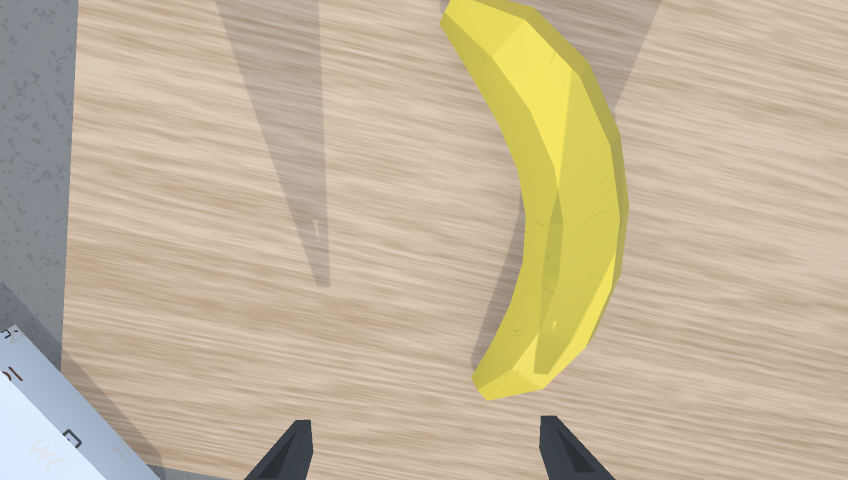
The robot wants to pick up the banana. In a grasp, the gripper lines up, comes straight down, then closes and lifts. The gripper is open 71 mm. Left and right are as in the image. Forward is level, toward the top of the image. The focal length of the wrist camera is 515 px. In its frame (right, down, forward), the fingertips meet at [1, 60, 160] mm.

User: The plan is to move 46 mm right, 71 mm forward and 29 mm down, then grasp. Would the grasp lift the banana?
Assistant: Yes

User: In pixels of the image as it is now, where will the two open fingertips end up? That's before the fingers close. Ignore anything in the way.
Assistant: [458, 193] and [672, 190]

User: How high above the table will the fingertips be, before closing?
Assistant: 12 mm

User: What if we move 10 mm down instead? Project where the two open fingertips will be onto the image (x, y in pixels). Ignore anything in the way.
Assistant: [318, 416] and [533, 413]

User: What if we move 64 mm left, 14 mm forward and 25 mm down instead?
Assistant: [140, 357] and [343, 353]

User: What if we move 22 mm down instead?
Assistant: [324, 396] and [525, 392]

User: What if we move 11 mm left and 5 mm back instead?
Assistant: [277, 450] and [503, 446]
